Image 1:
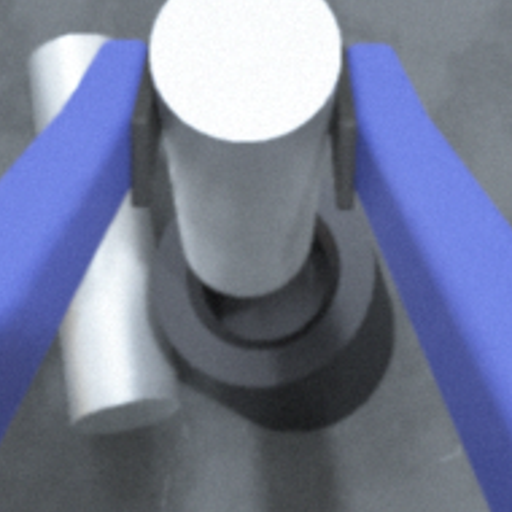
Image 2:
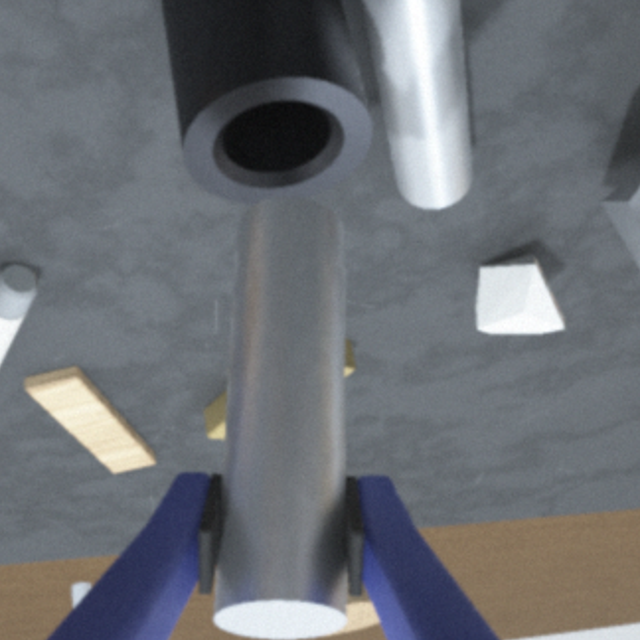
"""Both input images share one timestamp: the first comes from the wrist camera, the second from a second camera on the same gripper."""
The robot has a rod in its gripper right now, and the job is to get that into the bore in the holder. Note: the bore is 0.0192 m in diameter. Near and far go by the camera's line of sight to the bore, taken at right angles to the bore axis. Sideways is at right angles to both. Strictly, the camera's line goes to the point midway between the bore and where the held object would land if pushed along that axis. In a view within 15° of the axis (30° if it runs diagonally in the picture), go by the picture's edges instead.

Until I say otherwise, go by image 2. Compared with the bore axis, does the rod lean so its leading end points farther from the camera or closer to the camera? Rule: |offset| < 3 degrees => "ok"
Farther
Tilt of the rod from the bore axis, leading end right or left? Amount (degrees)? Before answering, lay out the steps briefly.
Leading end at (290, 231)
50 mm back along its center line: (283, 514)
If it were straight, that would be at (345, 517)
The difference has a component of 60.2 px left
At about 7.04 px/mm, that's 60.2 / 7.04 = 8.6 mm
Its rear end leans asin(8.6 / 50) = 10° that way, so its leading end points right
Answer: 10 degrees right
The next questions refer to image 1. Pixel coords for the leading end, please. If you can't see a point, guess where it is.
(246, 230)
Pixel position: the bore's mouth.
(262, 270)
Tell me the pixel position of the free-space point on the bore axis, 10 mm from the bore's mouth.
(250, 249)
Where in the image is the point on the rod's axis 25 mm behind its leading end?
(246, 176)
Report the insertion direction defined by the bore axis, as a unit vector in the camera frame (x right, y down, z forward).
[0.13, 0.51, 0.85]
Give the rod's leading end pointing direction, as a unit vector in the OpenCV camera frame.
[-0.05, 0.46, 0.89]
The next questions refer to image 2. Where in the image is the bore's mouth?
(278, 146)
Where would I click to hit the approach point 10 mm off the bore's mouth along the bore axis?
(288, 193)
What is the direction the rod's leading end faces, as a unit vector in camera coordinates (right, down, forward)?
[0.00, -0.87, 0.49]
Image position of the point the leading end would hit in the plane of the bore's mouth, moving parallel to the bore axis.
(274, 148)
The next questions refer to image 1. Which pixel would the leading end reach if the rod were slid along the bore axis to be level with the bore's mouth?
(268, 268)
